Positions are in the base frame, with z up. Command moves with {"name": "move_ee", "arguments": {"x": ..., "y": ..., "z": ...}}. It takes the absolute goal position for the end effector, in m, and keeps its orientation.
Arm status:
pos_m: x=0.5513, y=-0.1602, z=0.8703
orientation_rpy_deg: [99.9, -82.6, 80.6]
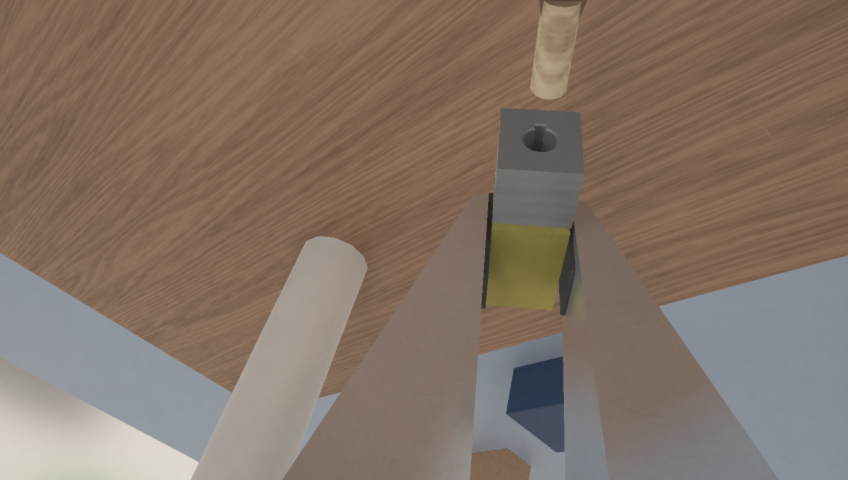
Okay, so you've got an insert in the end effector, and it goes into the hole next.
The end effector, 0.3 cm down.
{"name": "move_ee", "arguments": {"x": 0.5513, "y": -0.1602, "z": 0.8673}}
